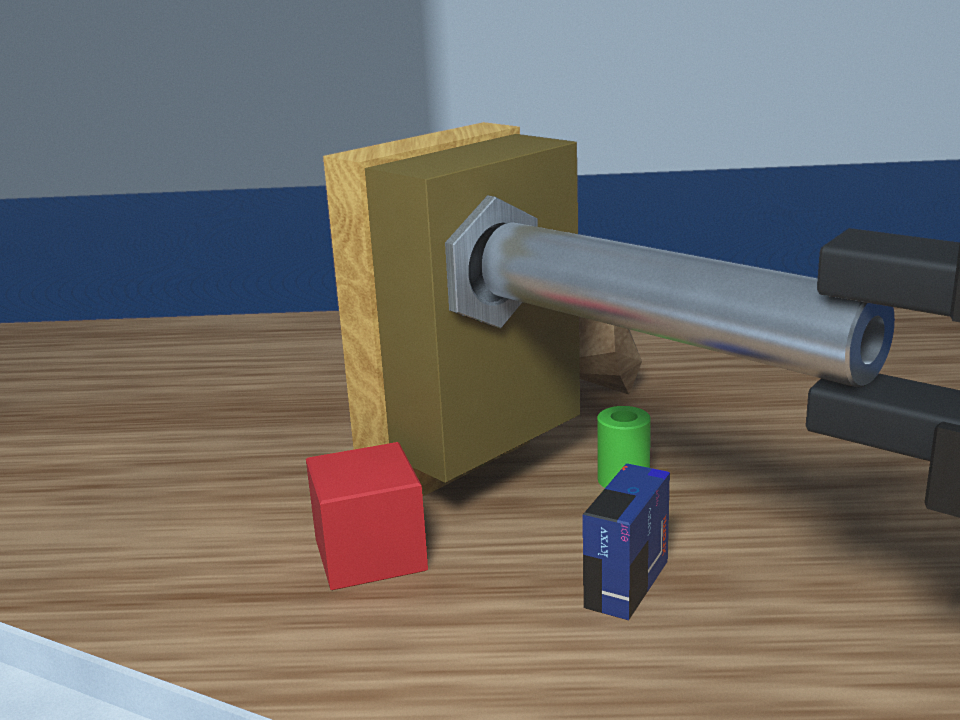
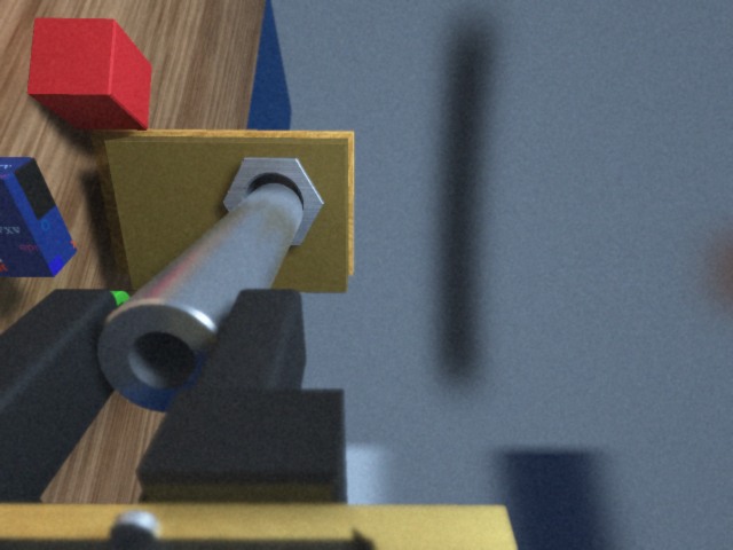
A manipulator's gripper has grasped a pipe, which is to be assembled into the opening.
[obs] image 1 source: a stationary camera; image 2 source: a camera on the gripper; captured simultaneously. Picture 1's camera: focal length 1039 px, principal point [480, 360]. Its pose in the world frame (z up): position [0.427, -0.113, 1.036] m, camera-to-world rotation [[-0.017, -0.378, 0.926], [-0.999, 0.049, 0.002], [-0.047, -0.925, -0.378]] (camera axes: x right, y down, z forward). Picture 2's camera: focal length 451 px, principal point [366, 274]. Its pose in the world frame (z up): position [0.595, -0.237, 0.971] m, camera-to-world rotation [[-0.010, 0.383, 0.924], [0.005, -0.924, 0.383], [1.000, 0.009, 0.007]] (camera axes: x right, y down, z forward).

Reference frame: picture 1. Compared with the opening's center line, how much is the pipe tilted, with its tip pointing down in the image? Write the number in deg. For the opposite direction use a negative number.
1

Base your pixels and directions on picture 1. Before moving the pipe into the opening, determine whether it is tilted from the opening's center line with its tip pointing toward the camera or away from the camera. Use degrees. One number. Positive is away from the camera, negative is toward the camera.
1

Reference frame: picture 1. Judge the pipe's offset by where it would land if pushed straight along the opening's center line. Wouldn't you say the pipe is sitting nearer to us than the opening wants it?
No
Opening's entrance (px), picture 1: [498, 264]
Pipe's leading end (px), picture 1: [508, 259]
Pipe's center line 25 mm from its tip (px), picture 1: [560, 271]
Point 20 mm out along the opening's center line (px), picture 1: [539, 274]
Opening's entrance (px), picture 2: [272, 203]
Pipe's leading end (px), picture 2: [275, 211]
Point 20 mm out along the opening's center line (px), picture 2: [264, 213]
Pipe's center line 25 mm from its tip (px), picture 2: [265, 223]
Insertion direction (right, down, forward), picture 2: [0.00, -0.36, 0.93]
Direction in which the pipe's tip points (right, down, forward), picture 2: [-0.02, -0.35, 0.94]
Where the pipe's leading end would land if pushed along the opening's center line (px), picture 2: [275, 210]
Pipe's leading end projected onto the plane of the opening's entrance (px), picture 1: [504, 259]

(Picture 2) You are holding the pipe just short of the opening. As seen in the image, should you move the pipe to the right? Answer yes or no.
No
